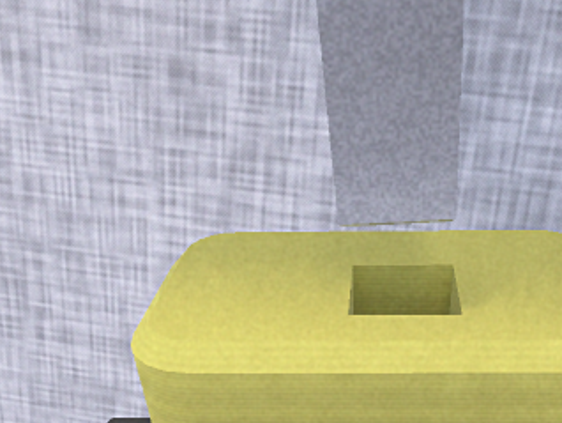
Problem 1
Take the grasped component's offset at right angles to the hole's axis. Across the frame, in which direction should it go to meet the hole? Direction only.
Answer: right
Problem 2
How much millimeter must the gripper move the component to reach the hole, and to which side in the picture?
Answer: 1 mm to the right
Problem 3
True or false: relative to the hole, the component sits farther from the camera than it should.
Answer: False
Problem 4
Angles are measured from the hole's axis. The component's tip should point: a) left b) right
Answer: a
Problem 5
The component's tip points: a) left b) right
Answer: b
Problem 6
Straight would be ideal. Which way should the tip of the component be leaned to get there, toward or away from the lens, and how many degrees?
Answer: Toward the lens, 7.0°
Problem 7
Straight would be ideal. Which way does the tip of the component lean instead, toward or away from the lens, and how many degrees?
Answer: Away from the lens, 7.0°
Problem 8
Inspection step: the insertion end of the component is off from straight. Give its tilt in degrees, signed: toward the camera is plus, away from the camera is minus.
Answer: -7.0°
